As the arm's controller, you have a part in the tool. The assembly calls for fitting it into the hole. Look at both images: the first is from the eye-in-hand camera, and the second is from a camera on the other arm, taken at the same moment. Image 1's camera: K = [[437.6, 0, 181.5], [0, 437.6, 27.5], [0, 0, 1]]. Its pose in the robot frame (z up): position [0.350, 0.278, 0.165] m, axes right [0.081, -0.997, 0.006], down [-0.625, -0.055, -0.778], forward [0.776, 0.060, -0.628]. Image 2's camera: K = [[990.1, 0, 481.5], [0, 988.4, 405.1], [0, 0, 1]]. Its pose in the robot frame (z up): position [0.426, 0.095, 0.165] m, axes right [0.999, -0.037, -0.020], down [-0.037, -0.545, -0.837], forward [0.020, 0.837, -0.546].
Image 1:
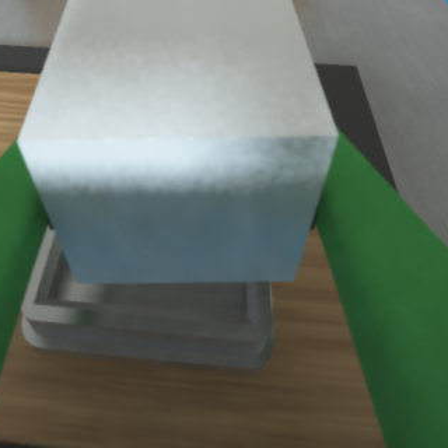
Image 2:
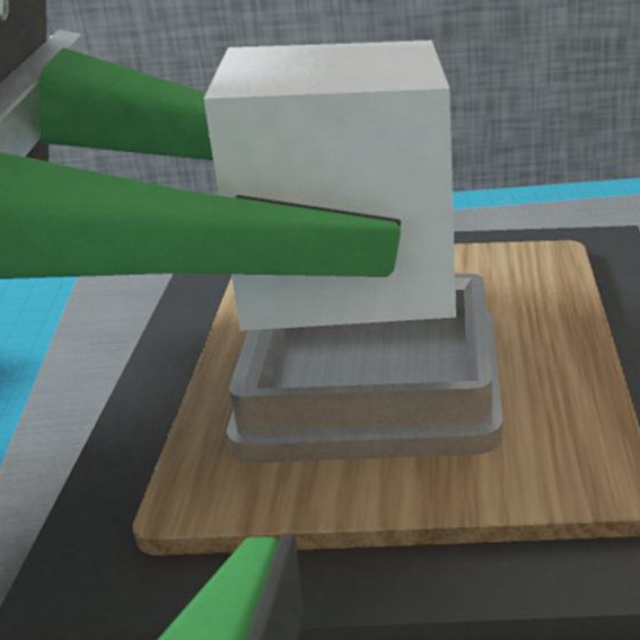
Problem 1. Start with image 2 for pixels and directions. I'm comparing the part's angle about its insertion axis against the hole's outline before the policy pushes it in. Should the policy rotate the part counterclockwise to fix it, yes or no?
No.
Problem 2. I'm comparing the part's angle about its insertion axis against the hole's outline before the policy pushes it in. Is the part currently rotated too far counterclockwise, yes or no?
Yes.
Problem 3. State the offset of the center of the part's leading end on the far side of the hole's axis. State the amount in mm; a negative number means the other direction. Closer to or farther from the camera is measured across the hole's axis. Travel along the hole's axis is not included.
-6.3
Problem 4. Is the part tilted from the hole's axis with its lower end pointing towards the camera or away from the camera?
towards
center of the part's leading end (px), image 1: [184, 184]
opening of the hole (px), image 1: [158, 207]
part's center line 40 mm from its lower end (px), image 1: [178, 49]
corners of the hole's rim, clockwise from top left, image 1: [93, 131], [242, 142], [248, 313], [45, 294]
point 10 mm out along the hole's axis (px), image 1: [156, 185]
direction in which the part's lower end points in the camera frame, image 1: [0.03, 0.79, 0.62]
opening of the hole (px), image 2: [367, 328]
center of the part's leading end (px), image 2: [348, 280]
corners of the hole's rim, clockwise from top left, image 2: [282, 288], [463, 281], [468, 375], [253, 383]
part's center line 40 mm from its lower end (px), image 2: [331, 81]
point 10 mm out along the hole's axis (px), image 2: [363, 287]
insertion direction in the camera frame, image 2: [0.02, 0.84, 0.55]
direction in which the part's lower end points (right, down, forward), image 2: [0.01, 0.86, 0.52]
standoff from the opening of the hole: 14.9 mm
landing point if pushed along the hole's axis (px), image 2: [355, 343]
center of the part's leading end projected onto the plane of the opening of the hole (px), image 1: [183, 218]
